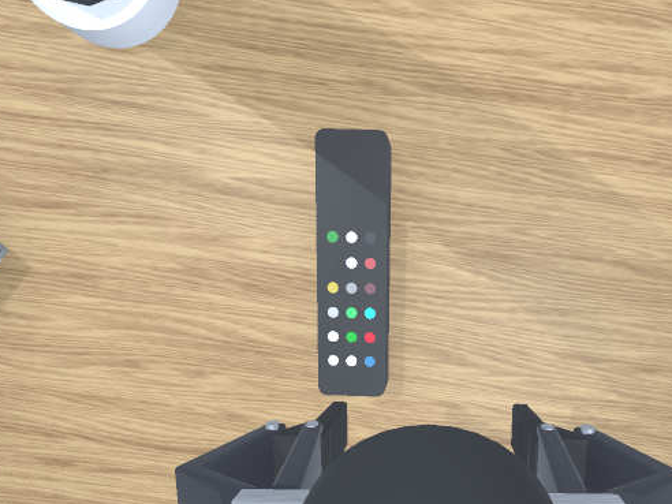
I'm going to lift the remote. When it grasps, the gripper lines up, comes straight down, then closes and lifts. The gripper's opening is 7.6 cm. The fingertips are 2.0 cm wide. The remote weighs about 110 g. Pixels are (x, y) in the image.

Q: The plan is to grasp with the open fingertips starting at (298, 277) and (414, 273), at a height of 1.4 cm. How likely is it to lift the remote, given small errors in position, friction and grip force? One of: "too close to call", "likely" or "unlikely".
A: likely
